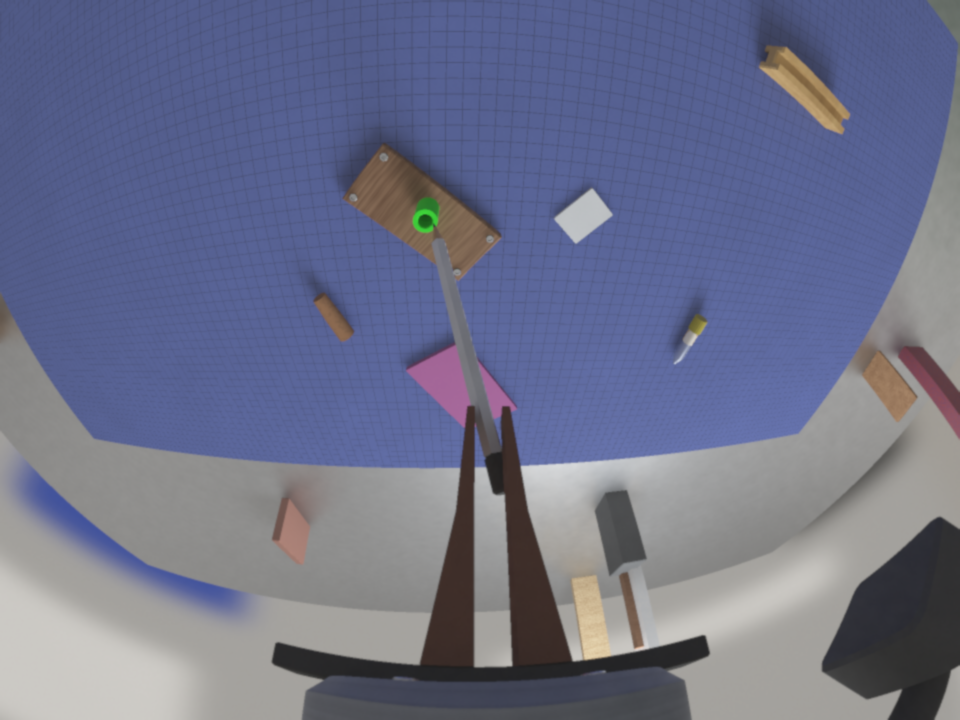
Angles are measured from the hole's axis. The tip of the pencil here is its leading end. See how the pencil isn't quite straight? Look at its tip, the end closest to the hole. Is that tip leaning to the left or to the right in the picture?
Left
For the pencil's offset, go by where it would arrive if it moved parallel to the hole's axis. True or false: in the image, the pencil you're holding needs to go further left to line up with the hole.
True
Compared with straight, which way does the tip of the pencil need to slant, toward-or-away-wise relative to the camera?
Away from the camera
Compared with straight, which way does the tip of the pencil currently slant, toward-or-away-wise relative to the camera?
Toward the camera
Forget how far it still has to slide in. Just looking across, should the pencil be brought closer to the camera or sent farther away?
farther away
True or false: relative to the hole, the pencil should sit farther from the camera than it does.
True
